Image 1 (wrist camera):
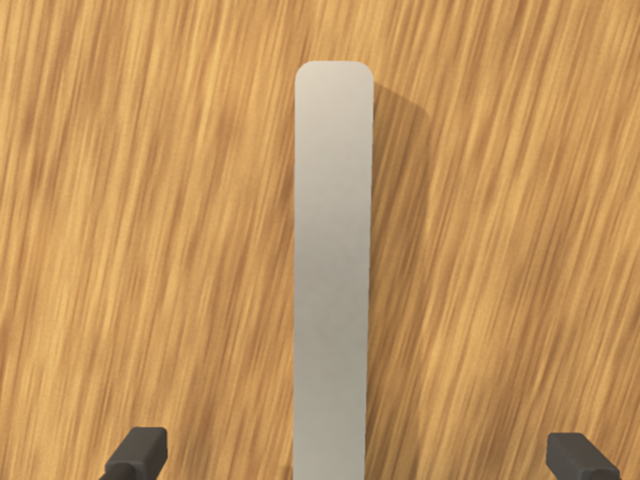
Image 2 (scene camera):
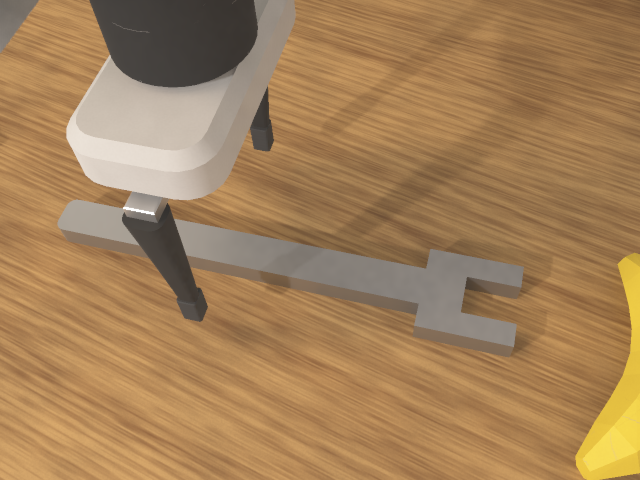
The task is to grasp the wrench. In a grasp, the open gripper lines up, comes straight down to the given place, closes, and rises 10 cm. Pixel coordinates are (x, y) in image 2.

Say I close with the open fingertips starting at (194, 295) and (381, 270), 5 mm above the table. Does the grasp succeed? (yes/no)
no
